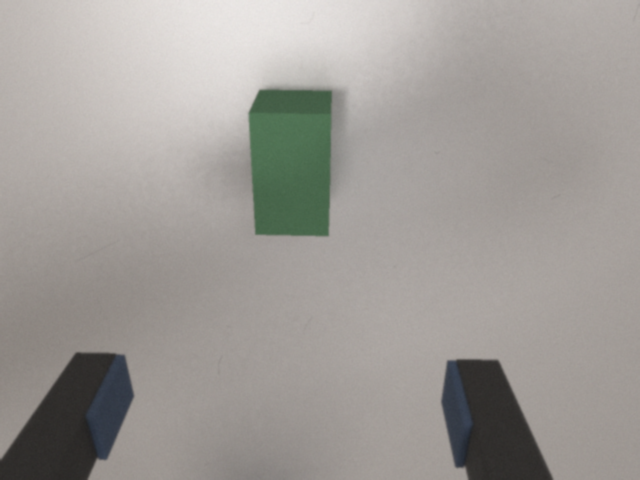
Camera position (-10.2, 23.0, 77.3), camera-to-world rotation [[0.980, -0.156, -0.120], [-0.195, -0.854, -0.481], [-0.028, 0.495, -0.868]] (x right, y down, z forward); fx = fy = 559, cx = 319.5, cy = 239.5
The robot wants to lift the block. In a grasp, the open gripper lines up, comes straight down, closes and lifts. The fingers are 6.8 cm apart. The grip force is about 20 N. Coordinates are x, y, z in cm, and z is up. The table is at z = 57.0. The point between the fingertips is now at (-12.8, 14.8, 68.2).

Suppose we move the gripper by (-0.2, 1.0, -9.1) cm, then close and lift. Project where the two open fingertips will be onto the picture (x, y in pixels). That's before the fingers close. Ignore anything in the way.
(199, 173) and (393, 175)

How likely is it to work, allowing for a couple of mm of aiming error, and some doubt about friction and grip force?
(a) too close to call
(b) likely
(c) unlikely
b

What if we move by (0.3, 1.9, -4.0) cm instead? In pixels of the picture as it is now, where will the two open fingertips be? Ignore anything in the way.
(165, 212) and (424, 215)

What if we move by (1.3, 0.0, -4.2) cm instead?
(222, 262) and (465, 266)

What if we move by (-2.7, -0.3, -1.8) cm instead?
(57, 345) and (324, 350)

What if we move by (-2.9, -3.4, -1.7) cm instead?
(96, 434) and (338, 439)

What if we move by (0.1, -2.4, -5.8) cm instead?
(216, 302) and (424, 305)

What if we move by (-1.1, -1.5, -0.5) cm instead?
(115, 410) and (397, 416)
